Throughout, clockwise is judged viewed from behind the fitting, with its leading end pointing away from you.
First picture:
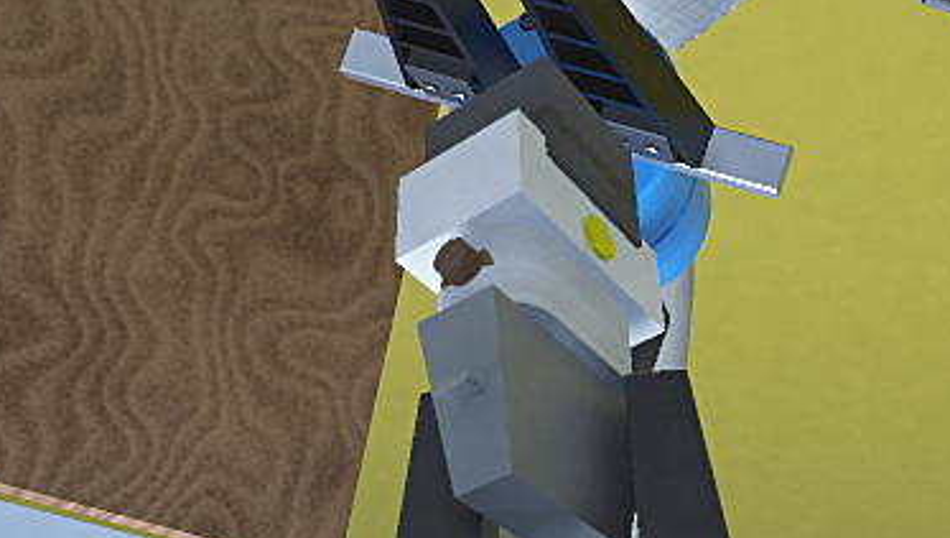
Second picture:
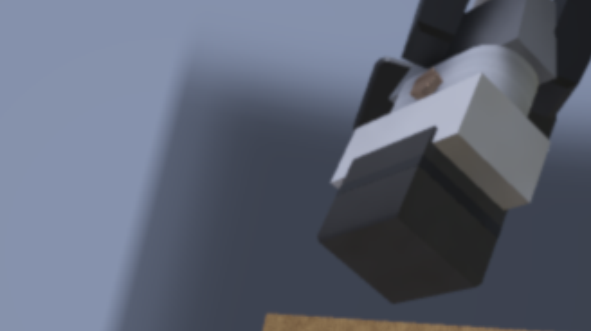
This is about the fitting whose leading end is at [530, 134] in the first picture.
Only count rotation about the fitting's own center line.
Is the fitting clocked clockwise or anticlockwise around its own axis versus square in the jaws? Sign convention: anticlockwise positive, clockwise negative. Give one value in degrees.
30
